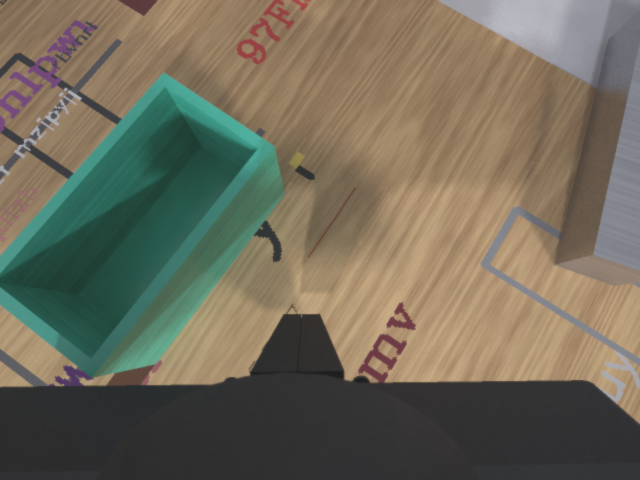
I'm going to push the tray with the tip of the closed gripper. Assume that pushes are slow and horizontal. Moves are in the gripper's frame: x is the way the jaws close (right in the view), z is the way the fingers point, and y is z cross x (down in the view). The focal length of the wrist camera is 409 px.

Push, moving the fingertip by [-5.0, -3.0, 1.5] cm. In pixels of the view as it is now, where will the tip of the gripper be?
[178, 245]

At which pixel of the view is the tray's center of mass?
[163, 233]

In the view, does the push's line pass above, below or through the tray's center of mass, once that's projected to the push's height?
Through it

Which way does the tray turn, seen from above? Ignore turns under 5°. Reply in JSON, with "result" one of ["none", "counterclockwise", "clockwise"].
{"result": "none"}
